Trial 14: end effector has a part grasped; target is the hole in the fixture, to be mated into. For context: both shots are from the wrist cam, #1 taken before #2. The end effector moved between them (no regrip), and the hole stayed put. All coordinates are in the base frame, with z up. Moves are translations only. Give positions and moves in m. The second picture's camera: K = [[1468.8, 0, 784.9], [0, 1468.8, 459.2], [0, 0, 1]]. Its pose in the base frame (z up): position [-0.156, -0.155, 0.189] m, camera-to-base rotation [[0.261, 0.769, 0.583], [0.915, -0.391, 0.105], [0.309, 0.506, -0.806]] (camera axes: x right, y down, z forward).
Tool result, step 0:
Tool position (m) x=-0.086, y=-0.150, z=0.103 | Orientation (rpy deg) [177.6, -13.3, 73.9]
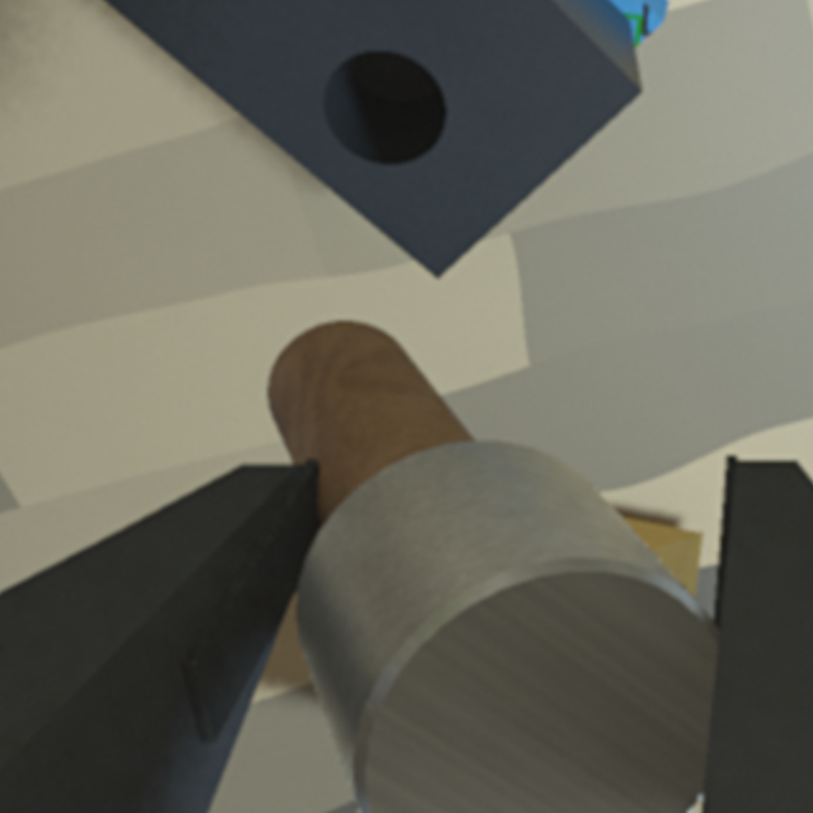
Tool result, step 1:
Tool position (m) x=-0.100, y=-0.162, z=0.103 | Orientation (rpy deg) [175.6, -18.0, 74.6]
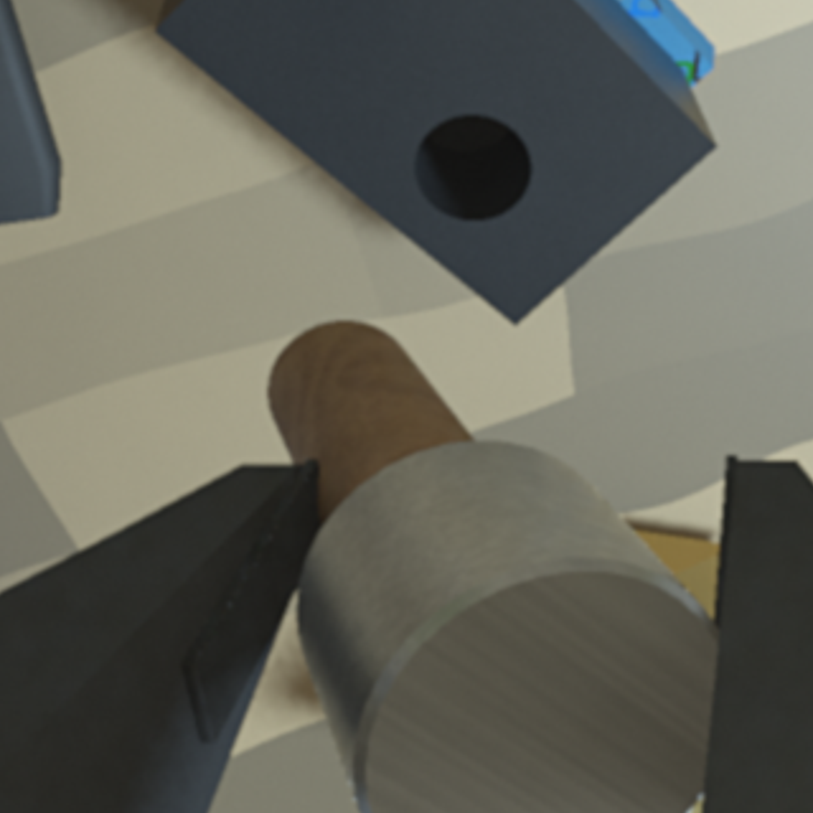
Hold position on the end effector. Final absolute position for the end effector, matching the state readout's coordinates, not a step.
x=-0.100, y=-0.162, z=0.103
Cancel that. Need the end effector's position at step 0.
x=-0.086, y=-0.150, z=0.103
